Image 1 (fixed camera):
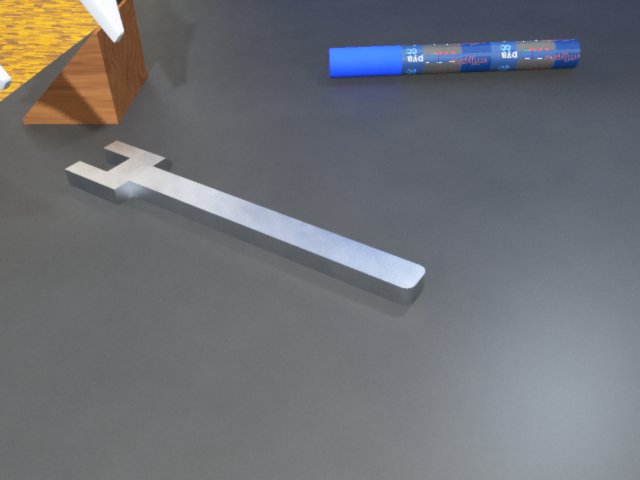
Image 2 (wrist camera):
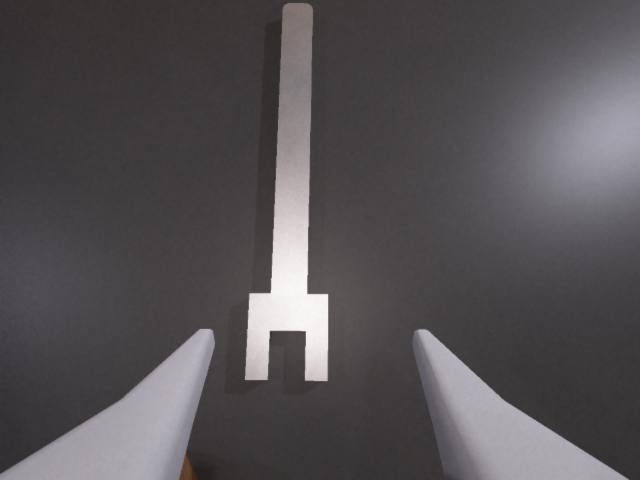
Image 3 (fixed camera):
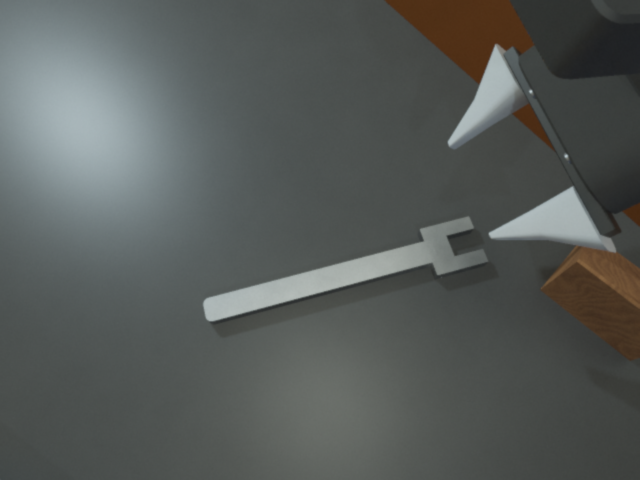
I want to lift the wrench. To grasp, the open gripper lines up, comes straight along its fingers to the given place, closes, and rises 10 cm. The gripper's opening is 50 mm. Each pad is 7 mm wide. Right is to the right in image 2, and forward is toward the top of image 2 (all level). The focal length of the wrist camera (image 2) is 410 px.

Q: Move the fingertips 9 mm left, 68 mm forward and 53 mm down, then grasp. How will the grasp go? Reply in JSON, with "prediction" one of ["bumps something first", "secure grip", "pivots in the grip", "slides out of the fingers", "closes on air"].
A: {"prediction": "secure grip"}

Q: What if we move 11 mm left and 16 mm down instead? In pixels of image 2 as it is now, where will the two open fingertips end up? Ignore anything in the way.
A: [188, 337] and [362, 337]

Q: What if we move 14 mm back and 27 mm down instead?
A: [232, 382] and [394, 382]
